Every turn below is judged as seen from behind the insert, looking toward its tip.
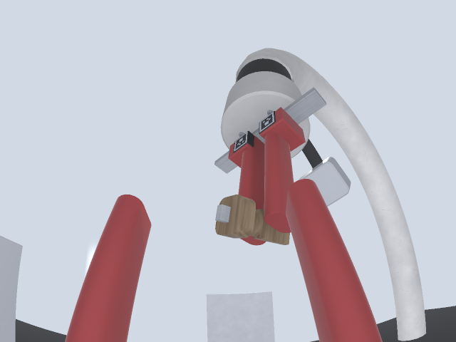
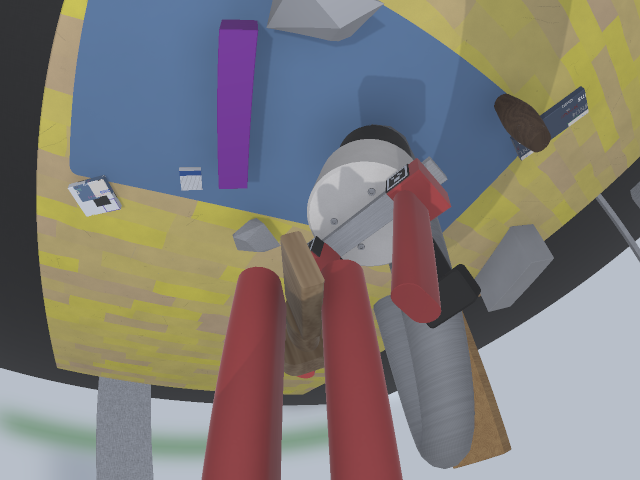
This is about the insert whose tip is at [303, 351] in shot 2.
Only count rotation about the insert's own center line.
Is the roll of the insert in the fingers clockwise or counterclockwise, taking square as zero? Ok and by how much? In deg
Counterclockwise, 18°
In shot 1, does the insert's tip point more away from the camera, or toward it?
Toward
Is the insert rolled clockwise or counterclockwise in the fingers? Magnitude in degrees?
Counterclockwise, 18°
